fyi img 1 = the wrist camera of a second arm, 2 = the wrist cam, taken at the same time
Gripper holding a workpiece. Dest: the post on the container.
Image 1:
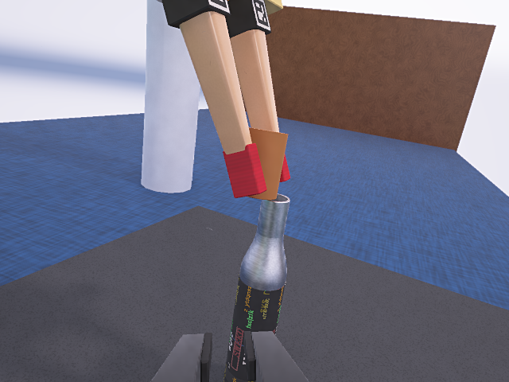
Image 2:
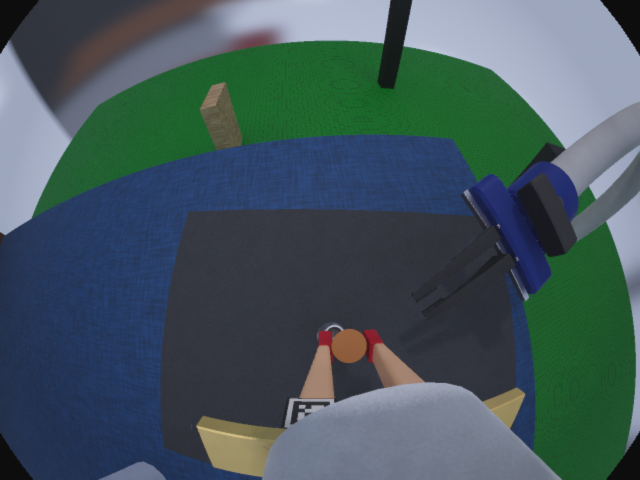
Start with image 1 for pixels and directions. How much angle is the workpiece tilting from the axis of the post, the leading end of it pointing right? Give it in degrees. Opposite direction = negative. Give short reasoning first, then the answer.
Leading end at (256, 195)
30 mm back along its center line: (267, 132)
If it were straight, that would be at (266, 132)
The difference has a component of 1.0 px right
At about 2.19 px/mm, that's 1.0 / 2.19 = 0.5 mm
Its rear end leans asin(0.5 / 30) = 1° that way, so its leading end points left
So: -1
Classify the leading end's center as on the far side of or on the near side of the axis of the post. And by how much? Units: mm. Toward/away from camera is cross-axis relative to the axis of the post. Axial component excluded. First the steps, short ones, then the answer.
Leading end at (256, 195), post at (276, 197)
Gap along the axis ≈ 1.7 mm
Pushed straight on, it lands at (256, 198)
Its miss has a component of 4.2 px to the near side
Scale that way ≈ 0.64 px/mm
Offset = 4.2 / 0.64 = 6.6 mm
So: Near side, 6.6 mm
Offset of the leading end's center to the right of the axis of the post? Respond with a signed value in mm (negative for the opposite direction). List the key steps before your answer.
Leading end at (256, 195), post at (276, 197)
Gap along the axis ≈ 1.7 mm
Pushed straight on, it lands at (256, 198)
Its miss has a component of 19.6 px left
Scale that way ≈ 2.06 px/mm
Offset = 19.6 / 2.06 = 9.5 mm
So: -9.5
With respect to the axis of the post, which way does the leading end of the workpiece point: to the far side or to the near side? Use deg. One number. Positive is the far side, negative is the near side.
-7
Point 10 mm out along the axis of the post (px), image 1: (279, 178)
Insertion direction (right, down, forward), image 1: [-0.14, 0.94, 0.30]
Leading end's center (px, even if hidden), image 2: (349, 343)
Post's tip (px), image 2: (334, 334)
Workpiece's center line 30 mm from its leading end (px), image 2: (349, 346)
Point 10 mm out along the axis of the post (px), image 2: (335, 334)
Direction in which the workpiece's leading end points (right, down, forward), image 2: [0.12, 0.38, 0.92]
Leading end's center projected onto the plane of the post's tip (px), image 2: (348, 343)
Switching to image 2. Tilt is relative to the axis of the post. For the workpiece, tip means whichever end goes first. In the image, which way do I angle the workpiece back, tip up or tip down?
Tip down
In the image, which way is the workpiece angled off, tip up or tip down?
Tip up
